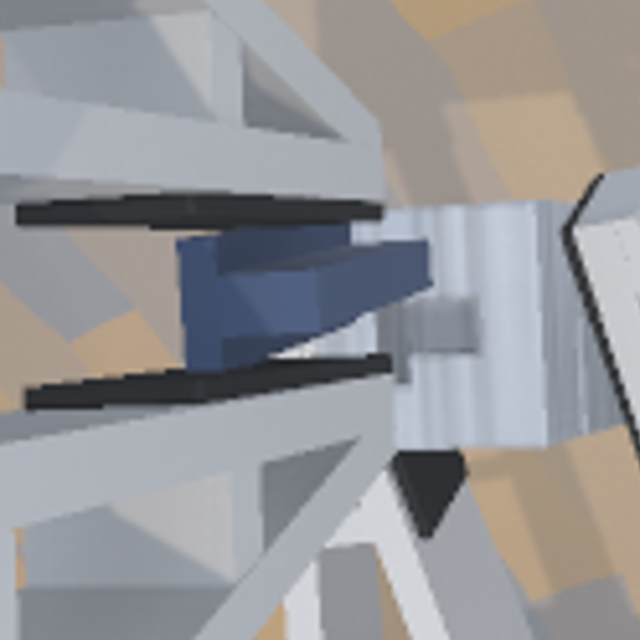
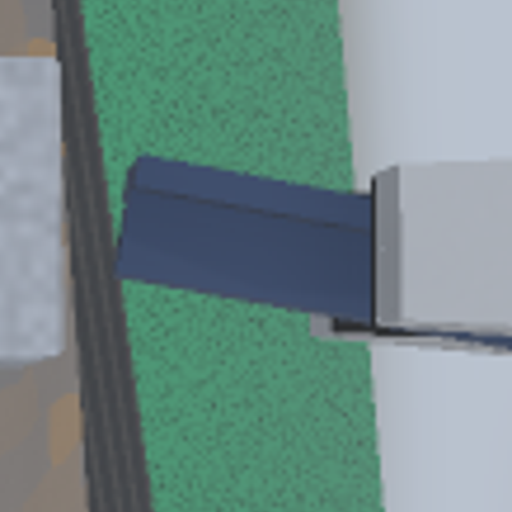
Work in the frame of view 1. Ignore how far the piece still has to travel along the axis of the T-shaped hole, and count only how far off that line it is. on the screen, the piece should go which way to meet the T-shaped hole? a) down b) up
a
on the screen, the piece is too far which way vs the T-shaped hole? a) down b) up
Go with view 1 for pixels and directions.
b
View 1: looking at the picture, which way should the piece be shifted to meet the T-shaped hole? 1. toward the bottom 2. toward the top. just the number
1
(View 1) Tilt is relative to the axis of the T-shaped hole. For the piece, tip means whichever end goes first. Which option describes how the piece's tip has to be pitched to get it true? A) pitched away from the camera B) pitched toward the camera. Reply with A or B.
B
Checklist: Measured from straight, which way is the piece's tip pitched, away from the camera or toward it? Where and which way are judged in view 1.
The tip is pitched 11° away from the camera.
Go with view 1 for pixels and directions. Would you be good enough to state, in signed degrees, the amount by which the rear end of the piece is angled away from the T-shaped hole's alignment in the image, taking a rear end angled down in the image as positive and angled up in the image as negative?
+4°
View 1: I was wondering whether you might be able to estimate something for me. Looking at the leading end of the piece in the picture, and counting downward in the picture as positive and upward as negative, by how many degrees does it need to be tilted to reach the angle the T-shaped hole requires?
+4°
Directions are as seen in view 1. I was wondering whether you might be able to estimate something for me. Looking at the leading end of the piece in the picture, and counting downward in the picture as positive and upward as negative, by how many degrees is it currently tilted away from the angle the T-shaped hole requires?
-4°
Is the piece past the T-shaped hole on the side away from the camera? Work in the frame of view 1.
Yes
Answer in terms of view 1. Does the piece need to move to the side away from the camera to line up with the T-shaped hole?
No
